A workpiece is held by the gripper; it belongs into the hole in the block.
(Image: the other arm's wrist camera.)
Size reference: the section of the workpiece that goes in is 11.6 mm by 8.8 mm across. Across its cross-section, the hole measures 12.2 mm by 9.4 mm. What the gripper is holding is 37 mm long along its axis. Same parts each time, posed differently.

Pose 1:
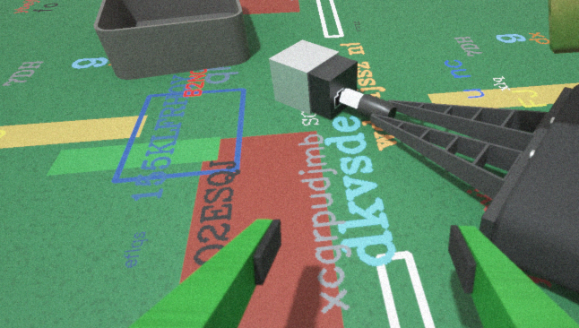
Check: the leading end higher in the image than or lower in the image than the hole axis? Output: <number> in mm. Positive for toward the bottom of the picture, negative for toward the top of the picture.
-2
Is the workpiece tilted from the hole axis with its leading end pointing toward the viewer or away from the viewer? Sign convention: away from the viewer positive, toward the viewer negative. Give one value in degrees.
-0.8
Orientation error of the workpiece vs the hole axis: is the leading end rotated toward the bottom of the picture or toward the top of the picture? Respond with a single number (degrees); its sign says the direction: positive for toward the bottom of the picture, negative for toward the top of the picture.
-1.0
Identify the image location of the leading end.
[344, 96]
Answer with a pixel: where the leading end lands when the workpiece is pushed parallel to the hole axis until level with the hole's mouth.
[344, 96]
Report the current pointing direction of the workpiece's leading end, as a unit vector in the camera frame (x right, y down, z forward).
[-0.83, -0.41, 0.38]

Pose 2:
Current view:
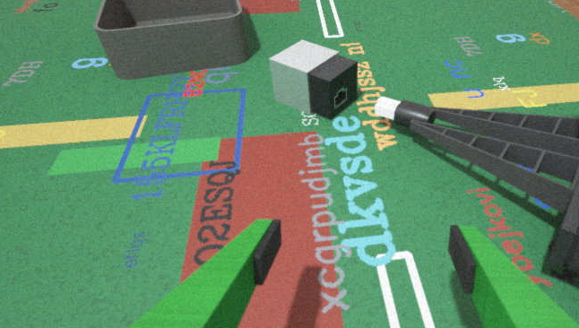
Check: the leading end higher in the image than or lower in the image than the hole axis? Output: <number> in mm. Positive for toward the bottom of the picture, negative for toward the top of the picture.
-5
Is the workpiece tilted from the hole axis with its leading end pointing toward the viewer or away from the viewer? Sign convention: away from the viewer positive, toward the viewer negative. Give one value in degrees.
+2.5
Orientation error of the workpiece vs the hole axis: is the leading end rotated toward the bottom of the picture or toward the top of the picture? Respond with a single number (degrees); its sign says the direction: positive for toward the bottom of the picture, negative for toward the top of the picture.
+3.3
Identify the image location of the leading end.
[379, 105]
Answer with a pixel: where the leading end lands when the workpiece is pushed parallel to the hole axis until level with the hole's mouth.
[345, 93]
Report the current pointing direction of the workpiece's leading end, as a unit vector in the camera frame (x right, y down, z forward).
[-0.83, -0.34, 0.44]

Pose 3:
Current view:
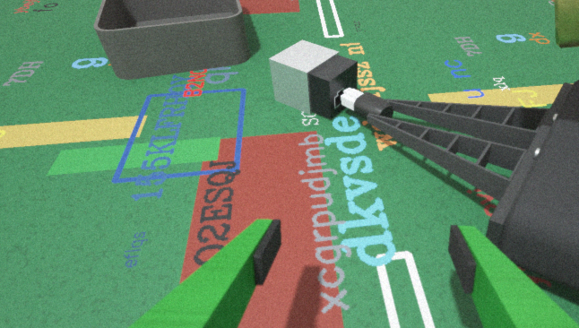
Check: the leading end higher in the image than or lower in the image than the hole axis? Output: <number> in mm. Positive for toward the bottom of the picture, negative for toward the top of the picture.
-3
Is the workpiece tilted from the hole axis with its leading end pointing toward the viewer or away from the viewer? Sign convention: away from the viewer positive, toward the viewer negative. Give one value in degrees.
+14.9
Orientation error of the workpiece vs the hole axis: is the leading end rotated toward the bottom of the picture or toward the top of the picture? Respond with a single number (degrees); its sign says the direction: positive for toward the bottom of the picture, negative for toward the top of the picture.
-3.6
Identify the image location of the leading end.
[347, 96]
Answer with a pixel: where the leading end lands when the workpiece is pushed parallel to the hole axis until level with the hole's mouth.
[343, 95]
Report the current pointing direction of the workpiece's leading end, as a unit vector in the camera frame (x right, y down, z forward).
[-0.67, -0.44, 0.60]

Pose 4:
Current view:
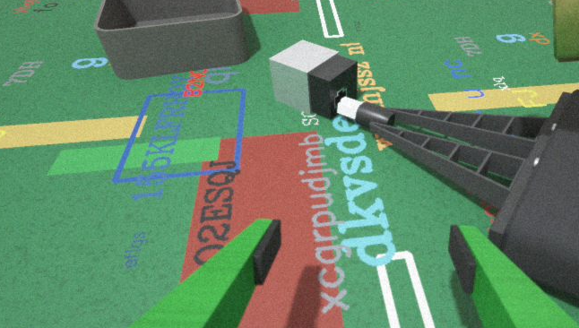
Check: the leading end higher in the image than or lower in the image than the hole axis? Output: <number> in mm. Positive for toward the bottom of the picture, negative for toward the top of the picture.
+4
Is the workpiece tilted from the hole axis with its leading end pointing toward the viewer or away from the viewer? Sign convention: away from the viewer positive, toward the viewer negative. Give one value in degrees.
-1.5
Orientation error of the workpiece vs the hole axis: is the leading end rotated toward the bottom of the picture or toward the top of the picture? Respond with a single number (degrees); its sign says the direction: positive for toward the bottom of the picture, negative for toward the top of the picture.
+1.3
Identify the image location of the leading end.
[342, 105]
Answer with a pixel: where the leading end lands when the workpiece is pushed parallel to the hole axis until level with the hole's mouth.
[338, 103]
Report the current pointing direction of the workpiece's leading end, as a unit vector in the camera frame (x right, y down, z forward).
[-0.85, -0.37, 0.37]

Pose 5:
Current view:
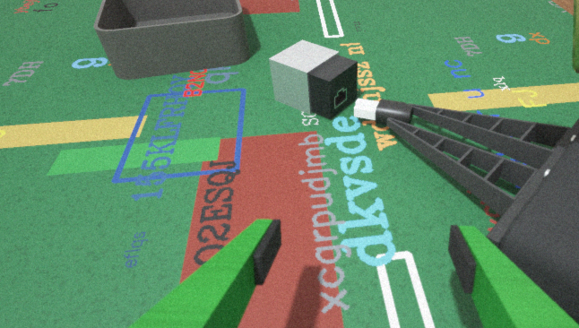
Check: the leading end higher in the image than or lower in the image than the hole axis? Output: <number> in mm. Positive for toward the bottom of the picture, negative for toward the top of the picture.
+2
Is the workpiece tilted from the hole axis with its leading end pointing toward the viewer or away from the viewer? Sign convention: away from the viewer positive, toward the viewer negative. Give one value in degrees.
-10.2
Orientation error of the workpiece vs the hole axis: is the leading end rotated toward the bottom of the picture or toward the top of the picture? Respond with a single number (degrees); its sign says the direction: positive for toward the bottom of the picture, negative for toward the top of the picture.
+11.0
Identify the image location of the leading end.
[356, 107]
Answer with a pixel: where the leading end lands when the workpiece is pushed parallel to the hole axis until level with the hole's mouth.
[340, 101]
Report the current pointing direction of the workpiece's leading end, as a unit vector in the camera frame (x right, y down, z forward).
[-0.95, -0.20, 0.25]

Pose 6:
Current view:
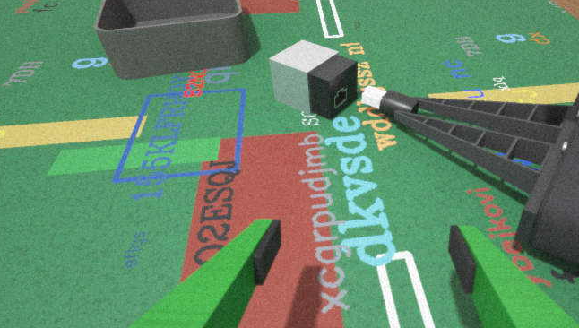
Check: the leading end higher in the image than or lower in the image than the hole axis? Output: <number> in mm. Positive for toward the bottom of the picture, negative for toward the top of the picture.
-9
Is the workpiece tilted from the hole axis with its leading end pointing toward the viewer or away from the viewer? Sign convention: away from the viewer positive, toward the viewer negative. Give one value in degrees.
0.0
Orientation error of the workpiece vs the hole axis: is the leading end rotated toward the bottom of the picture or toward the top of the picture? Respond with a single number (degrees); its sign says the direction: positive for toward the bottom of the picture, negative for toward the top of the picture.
0.0
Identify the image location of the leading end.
[366, 94]
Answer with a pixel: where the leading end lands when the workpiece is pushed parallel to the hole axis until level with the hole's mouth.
[352, 89]
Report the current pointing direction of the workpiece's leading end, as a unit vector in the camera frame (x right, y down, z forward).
[-0.83, -0.39, 0.39]

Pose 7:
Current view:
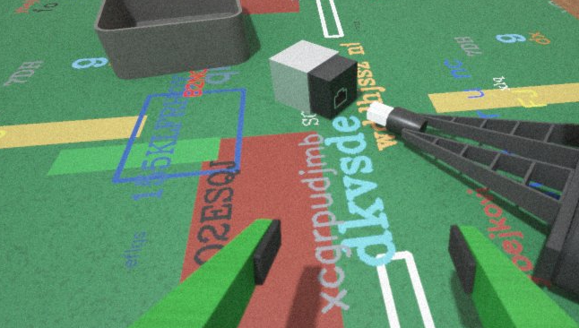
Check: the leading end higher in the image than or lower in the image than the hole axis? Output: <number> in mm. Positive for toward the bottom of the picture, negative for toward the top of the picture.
0
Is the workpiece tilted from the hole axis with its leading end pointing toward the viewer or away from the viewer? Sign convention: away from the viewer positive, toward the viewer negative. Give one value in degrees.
0.0
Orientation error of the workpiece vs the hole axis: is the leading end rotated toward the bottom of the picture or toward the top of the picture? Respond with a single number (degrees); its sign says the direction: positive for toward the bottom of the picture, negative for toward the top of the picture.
0.0
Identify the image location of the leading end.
[371, 110]
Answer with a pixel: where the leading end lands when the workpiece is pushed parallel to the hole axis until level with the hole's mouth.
[340, 98]
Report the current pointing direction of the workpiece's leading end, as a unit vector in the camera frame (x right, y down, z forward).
[-0.83, -0.39, 0.39]

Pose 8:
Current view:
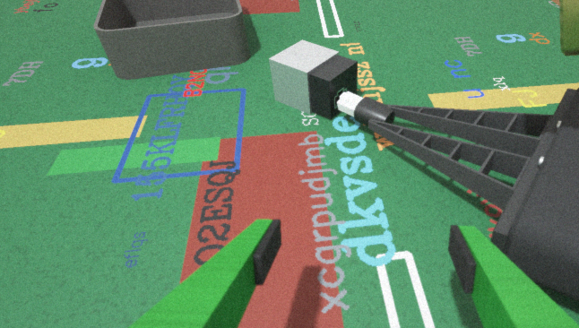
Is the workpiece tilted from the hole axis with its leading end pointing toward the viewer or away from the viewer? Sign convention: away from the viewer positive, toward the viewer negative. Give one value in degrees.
+3.0
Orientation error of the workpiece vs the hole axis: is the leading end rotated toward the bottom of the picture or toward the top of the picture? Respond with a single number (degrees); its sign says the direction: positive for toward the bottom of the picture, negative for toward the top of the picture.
-2.5
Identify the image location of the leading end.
[342, 100]
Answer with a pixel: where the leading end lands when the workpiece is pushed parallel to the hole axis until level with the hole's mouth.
[336, 98]
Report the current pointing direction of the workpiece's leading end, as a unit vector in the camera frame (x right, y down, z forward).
[-0.79, -0.43, 0.43]
